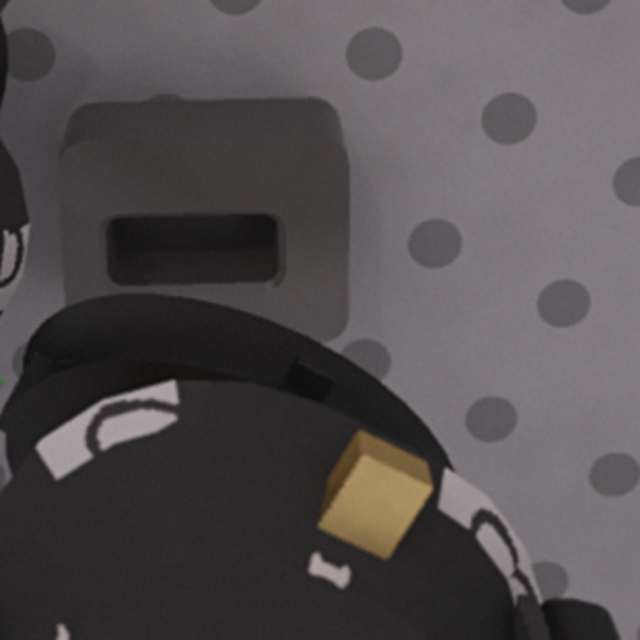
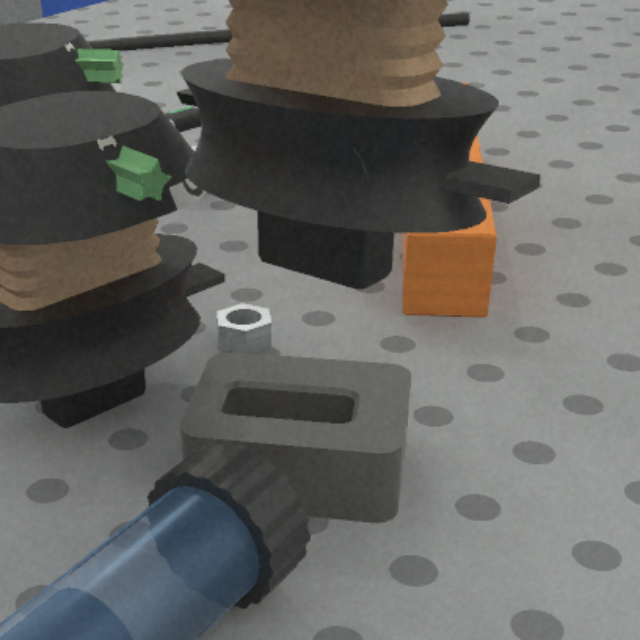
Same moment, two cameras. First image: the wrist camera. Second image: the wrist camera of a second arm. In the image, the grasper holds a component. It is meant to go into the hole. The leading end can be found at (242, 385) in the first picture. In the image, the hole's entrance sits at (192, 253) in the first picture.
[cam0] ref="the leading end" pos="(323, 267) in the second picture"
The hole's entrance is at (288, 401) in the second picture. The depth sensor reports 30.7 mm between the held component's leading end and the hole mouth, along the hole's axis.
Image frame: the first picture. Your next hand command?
Tilt the component's rear end 2.5° away from the camera, pivoting on its leading end. Turn it 29.5° counterclockwise, as seen from its rear end. Move the component 7 mm left and 4 mm toward the camera. Then push it straight in.
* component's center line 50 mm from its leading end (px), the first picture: (252, 625)
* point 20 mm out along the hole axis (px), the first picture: (191, 318)
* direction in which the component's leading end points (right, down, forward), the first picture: [0.00, -0.27, 0.96]
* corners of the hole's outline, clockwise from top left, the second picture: (230, 382), (356, 392), (350, 421), (218, 410)
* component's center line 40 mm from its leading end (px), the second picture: (330, 26)
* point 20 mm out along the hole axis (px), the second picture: (288, 309)
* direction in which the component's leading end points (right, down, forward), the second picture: [0.03, 0.86, 0.51]
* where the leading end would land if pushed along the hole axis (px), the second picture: (319, 415)
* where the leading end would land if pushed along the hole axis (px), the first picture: (238, 278)
